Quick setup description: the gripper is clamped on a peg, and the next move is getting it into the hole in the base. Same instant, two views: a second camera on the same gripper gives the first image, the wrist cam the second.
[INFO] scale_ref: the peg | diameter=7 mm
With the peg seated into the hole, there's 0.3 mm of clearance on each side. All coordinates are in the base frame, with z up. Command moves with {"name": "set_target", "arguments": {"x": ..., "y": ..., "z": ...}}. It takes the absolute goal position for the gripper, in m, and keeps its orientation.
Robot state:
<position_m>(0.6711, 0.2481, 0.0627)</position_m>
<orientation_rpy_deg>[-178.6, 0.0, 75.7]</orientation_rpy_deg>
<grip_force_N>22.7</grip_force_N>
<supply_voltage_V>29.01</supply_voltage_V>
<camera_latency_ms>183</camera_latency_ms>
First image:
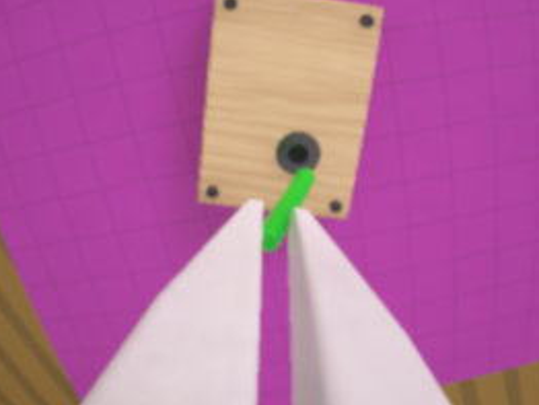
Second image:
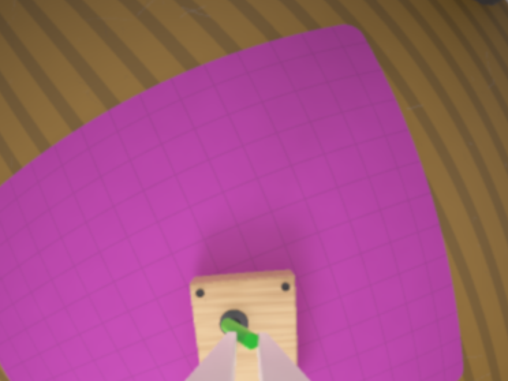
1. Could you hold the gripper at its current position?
{"name": "set_target", "arguments": {"x": 0.6711, "y": 0.2481, "z": 0.0627}}
